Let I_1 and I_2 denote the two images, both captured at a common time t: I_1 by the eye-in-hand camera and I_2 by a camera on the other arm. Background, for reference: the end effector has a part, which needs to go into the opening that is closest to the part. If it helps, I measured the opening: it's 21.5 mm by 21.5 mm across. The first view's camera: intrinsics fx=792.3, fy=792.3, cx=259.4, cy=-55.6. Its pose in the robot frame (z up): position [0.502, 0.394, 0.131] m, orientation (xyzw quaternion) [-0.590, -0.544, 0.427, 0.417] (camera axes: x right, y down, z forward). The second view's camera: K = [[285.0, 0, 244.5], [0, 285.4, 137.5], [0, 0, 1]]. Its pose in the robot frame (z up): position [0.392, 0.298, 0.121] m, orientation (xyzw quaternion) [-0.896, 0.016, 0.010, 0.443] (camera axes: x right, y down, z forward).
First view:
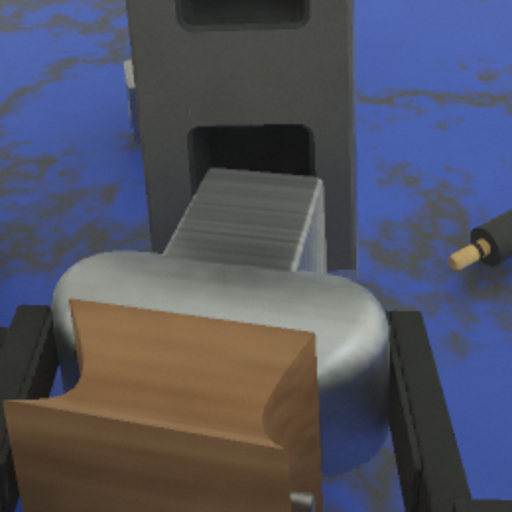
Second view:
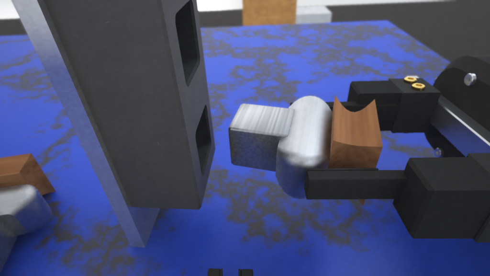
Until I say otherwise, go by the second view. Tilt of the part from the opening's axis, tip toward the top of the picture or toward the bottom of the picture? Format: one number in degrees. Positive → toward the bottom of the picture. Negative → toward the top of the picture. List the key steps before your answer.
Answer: Tip at [236, 133]
50 mm back along its center line: [359, 150]
If it were straight, that would be at [355, 135]
The difference has a component of 14.2 px toward the bottom of the picture
At about 2.49 px/mm, that's 14.2 / 2.49 = 5.7 mm
Its rear end leans asin(5.7 / 50) = 7° that way, so its tip points toward the top of the picture
Answer: -7
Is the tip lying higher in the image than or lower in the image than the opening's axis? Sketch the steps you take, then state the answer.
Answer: Tip at [236, 133], opening at [204, 140]
Gap along the axis ≈ 13.5 mm
Pushed straight in, it lands at [205, 133]
Its miss has a component of 7.0 px toward the top of the picture
Scale that way ≈ 2.33 px/mm
Offset = 7.0 / 2.33 = 3.0 mm
Answer: higher
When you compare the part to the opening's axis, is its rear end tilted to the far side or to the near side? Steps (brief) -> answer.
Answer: If it were straight, the part would be seen about 84° from end-on
It's seen about 75° from end-on
Its rear end leans 84 - 75 = 9° to the near side, so its tip points to the far side
Answer: near side
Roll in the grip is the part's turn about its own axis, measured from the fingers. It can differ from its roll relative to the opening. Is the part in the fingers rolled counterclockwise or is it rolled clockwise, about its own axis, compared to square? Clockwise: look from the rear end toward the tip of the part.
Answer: counterclockwise
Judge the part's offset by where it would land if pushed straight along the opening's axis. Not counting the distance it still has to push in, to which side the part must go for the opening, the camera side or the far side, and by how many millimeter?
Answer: To the camera side, 2.0 mm.
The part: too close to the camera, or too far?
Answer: Too far
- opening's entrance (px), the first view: [252, 180]
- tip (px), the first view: [268, 220]
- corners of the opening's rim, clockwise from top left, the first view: [190, 130], [309, 128], [312, 229], [199, 231]
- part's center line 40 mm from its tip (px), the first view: [192, 423]
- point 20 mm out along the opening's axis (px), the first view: [245, 252]
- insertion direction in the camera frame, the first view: [0.05, -0.29, 0.96]
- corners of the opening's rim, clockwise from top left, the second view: [206, 105], [211, 144], [202, 176], [195, 134]
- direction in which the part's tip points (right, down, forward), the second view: [-0.96, -0.13, 0.23]
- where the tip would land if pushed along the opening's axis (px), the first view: [271, 175]
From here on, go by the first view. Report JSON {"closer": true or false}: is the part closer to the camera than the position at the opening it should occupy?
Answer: {"closer": true}
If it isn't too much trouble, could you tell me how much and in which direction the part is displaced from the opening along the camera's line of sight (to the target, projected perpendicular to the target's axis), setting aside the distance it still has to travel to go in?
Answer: 1.5 mm toward the camera
